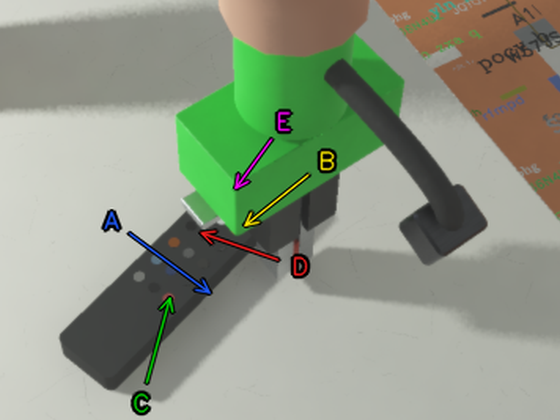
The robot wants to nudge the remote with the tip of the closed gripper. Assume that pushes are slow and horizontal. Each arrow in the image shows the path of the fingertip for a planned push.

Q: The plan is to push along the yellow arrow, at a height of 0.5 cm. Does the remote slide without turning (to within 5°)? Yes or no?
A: Yes
